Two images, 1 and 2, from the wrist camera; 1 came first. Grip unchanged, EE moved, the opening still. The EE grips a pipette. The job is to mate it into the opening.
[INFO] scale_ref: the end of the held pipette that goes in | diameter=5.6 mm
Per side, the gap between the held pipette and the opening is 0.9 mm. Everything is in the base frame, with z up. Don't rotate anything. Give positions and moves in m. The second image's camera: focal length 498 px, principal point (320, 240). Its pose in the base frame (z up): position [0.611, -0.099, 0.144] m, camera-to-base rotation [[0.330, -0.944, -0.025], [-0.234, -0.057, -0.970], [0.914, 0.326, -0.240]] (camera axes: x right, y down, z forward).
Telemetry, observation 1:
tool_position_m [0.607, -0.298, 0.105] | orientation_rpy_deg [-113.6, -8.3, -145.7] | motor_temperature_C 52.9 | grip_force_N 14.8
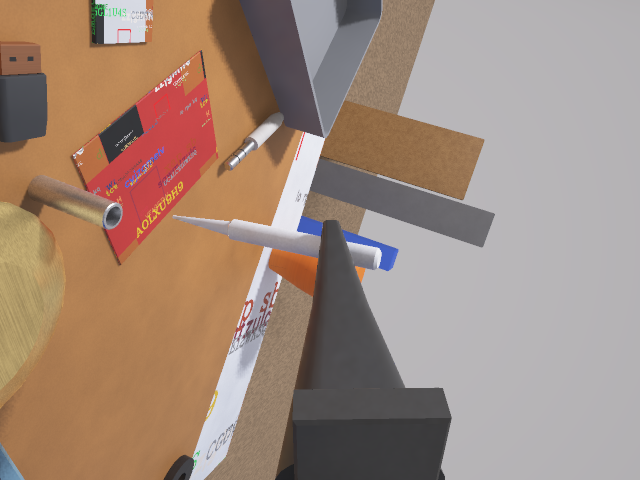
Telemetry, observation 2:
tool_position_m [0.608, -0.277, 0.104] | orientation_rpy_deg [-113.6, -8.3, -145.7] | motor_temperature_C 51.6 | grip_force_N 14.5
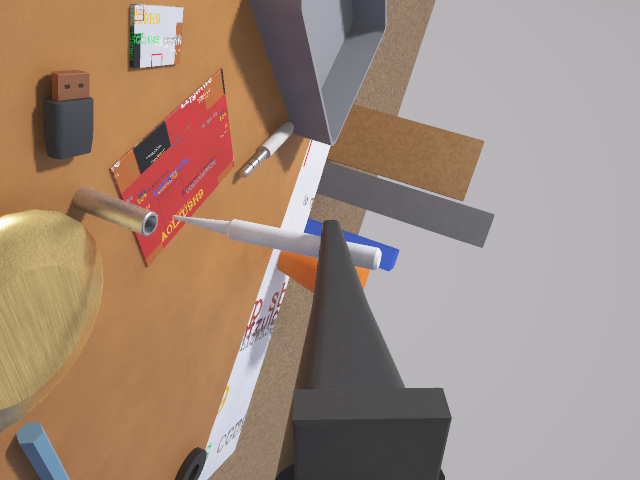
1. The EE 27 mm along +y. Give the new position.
[0.608, -0.250, 0.104]
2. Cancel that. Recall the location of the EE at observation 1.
[0.607, -0.298, 0.105]
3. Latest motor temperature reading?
51.6 C
